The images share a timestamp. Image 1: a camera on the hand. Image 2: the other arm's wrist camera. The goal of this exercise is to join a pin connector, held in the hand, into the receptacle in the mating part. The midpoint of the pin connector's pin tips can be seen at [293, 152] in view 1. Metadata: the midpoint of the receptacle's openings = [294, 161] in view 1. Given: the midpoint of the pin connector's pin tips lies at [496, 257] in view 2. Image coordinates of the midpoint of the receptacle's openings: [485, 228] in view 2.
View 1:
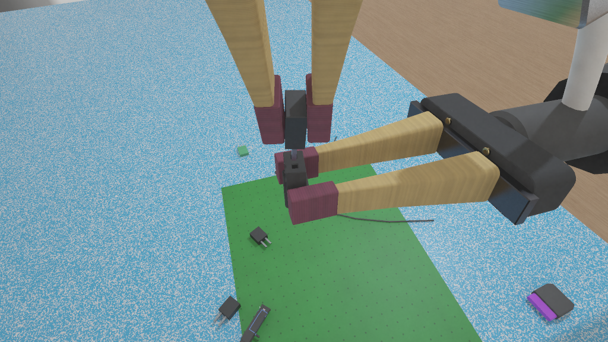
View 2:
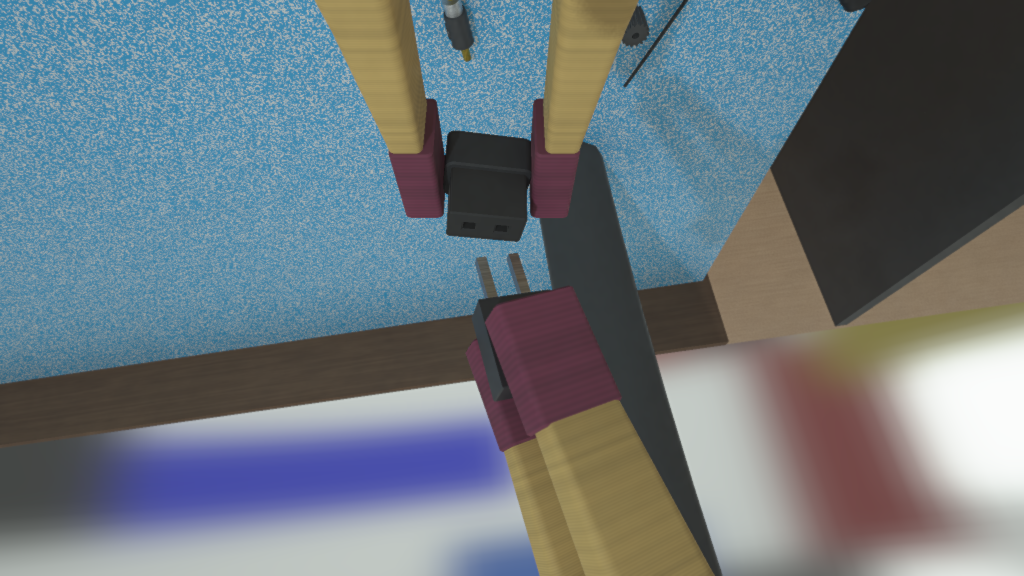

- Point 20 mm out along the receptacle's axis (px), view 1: [292, 128]
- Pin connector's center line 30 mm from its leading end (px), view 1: [295, 107]
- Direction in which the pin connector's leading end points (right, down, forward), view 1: [-0.04, 0.59, 0.80]
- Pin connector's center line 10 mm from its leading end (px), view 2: [507, 294]
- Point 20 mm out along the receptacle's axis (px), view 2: [484, 303]
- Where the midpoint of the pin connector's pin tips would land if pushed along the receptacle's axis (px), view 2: [496, 229]
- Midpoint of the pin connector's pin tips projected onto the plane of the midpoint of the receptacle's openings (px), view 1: [294, 164]
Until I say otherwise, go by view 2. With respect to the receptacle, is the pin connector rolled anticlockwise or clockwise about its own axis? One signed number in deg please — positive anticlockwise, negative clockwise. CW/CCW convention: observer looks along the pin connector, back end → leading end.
-3
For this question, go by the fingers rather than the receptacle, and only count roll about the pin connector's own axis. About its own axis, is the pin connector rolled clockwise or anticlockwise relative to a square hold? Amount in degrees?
Anticlockwise, 2 degrees
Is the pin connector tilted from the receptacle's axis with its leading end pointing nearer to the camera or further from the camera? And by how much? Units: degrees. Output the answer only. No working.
Further, 1 degree
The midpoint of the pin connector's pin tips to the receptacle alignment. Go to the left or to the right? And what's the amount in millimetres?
Left, 2.7 mm
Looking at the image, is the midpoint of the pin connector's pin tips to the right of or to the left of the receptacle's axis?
Right
